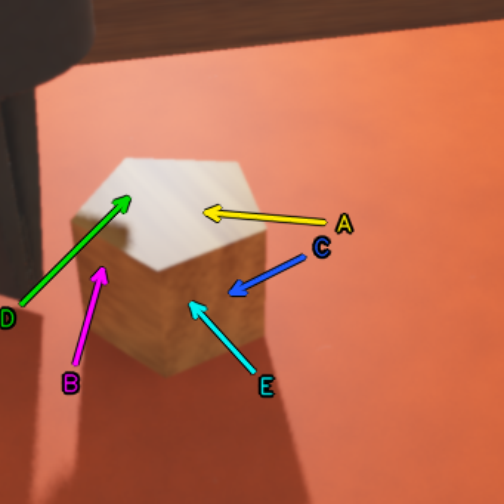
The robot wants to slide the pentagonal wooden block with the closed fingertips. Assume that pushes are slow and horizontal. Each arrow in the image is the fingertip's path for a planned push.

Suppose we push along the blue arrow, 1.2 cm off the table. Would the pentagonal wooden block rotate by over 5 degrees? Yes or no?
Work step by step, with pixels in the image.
The push goes from (303, 257) to (231, 292).
In the image, it goes mostly left.
The center of mass is at (174, 260). Projected to the push's height, it's at (175, 278).
The push's line passes below the center of mass.
Pushing left, below the center of mass, turns it clockwise.
Answer: Yes
